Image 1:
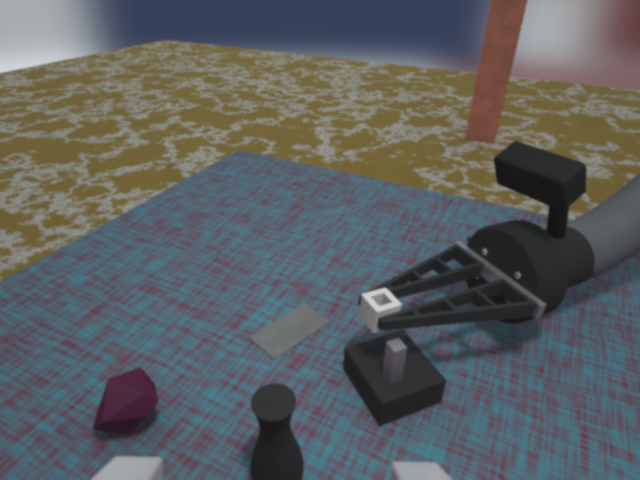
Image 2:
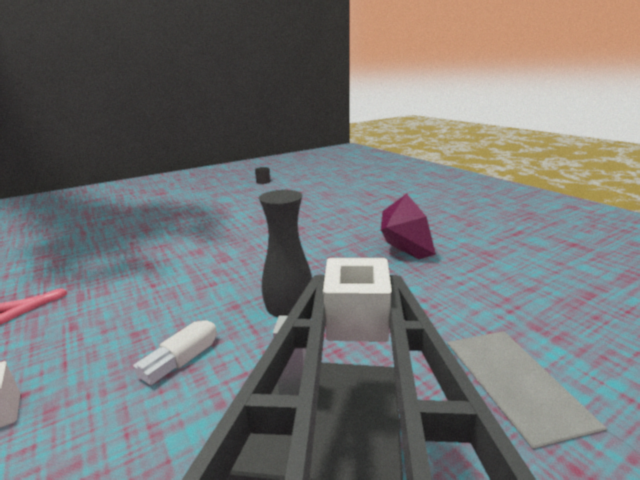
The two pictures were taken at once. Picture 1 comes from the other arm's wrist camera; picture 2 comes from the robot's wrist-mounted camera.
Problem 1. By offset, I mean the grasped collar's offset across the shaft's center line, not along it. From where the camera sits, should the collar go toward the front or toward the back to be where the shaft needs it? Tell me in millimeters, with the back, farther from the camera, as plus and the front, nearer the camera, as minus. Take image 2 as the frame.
+2.4 mm
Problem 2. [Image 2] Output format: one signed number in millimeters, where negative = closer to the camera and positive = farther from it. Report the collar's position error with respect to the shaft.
-2.4
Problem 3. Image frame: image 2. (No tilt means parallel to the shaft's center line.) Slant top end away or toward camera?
away
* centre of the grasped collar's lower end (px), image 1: (377, 320)
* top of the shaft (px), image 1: (396, 344)
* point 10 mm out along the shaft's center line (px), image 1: (398, 333)
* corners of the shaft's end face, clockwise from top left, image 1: (386, 341), (399, 337), (407, 347), (394, 352)
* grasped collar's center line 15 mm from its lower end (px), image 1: (380, 304)
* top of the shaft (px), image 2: (290, 324)
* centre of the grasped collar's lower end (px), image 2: (357, 321)
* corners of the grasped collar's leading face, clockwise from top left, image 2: (329, 303), (385, 304), (389, 342), (325, 341)
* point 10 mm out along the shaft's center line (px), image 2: (288, 300)
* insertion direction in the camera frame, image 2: [0.03, 0.91, 0.42]
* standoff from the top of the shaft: 2.1 mm
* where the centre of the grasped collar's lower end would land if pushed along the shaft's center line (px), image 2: (357, 326)
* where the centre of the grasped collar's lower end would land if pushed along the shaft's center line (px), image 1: (377, 322)
